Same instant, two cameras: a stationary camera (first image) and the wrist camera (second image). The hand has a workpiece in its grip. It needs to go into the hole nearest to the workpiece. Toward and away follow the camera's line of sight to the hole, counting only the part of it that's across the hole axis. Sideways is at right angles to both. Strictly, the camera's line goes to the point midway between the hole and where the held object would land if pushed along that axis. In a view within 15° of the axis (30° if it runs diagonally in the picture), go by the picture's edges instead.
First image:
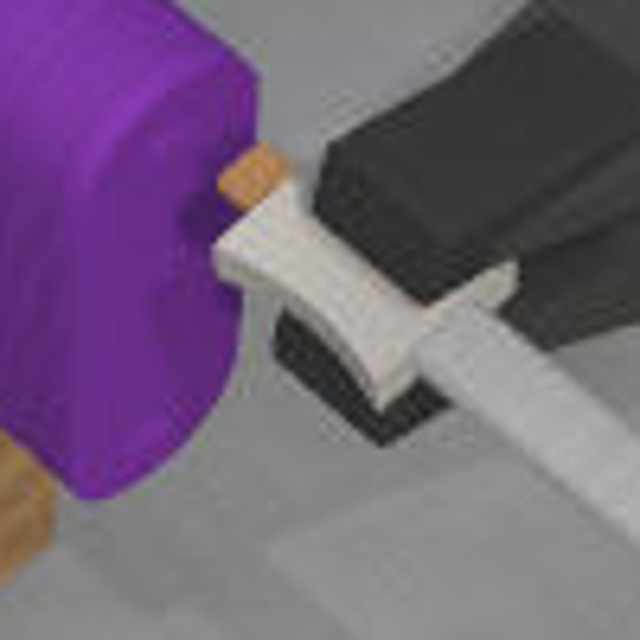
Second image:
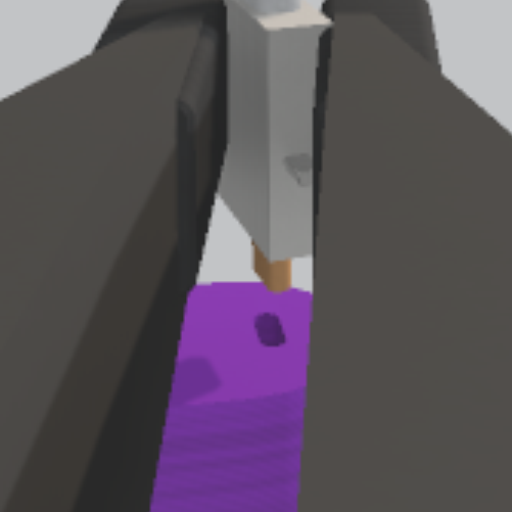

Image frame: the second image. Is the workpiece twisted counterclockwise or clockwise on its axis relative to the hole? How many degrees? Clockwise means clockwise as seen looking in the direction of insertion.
counterclockwise, 9 deg

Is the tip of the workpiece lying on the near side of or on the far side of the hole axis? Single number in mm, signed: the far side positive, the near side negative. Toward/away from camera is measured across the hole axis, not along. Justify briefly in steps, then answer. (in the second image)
The second image: leading end at (271, 278), hole at (269, 329)
The first image: leading end at (240, 165), hole at (167, 140)
Let g be the gap along the axis, d the offset away from the second image's camera, and s the offset to the right in the second image
s ≈ 0.3 mm
In the second image it looks 4.6 mm out along the axis: 0.9 g + 0.44 d = 4.6
In the first image it looks -2.6 mm across the axis (down is positive): 0.78 d - 0.63 s = -2.6
Solving: g = 6.6 mm, d = -3.1 mm
So: -3.1

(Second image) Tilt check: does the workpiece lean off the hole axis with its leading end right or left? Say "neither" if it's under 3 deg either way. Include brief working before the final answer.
Leading end at (271, 278)
20 mm back along its center line: (269, 73)
If it were straight, that would be at (269, 73)
The difference has a component of 0.0 px right
At about 10.81 px/mm, that's 0.0 / 10.81 = 0.0 mm
Its tail end leans asin(0.0 / 20) = 0° that way
So: neither

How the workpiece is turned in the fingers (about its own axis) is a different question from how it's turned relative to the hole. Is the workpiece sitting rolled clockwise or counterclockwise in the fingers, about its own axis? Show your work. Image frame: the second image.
Across its leading end, its midline runs from (259, 279) to (282, 276)
Square in the fingers, that would run from (259, 278) to (283, 278)
So it's rolled about 20° counterclockwise
So: counterclockwise

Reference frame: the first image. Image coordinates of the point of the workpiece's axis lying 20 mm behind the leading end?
(391, 290)

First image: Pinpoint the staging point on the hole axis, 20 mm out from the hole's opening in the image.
(316, 263)

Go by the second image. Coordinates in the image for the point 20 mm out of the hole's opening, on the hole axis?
(267, 131)

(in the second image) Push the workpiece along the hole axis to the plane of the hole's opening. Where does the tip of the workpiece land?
(272, 344)

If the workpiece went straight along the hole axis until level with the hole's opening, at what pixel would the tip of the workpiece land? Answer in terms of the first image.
(191, 124)

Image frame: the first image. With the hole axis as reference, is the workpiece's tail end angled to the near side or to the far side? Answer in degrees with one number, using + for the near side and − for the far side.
0
